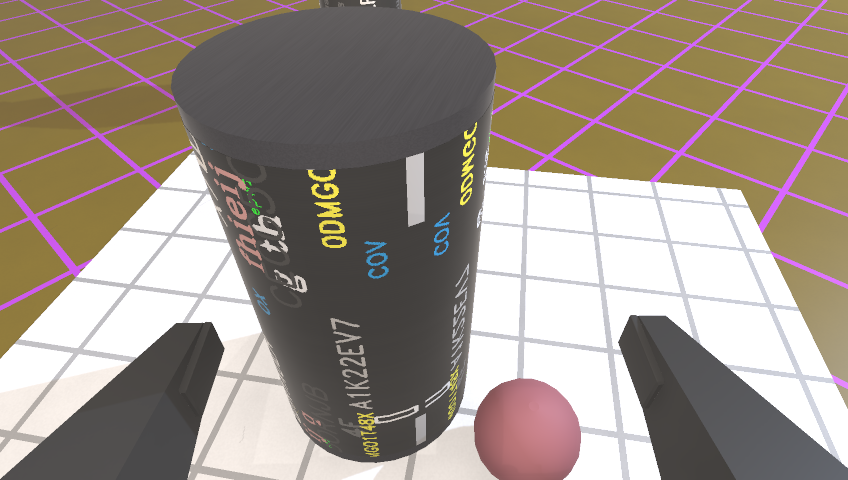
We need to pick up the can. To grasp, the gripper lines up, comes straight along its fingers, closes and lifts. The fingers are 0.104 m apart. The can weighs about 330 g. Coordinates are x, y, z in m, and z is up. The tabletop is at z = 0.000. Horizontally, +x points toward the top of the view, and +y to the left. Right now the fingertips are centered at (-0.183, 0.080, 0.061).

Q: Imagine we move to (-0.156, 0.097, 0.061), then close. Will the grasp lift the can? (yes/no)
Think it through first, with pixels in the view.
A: Open fingertips: (190, 261) and (540, 255)
Their height above the table: 0.061 m
Way in: clear.
The fingers overlap it by 0.035 m from their tips.
Width at the pads: 0.065 m
Once gripped, the pads press on it head-on.
Weight: about 330 g
Center of mass: (364, 262)
The pads can hold that.
Answer: yes

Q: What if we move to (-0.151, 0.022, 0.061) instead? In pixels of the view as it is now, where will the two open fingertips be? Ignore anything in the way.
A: (442, 248) and (783, 243)
